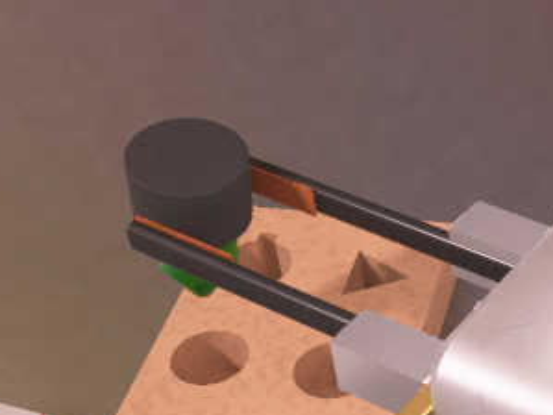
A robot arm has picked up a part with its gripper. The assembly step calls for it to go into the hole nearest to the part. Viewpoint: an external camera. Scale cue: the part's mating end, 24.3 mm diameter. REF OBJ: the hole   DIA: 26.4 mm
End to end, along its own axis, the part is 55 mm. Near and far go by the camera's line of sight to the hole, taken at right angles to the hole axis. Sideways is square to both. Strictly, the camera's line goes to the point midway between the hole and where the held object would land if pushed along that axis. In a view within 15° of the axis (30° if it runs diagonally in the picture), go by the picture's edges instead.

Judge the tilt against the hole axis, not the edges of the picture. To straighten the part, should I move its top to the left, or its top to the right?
Top to the left

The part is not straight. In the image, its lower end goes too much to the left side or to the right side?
left

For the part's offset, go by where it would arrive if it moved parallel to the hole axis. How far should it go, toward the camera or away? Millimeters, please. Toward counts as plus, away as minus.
+6.6 mm

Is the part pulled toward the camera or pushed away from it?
pushed

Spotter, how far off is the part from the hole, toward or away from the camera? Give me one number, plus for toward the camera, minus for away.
-6.6 mm

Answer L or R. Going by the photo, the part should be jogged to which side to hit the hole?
L

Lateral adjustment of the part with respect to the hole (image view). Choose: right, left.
Left

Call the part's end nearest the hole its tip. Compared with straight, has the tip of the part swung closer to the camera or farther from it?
farther
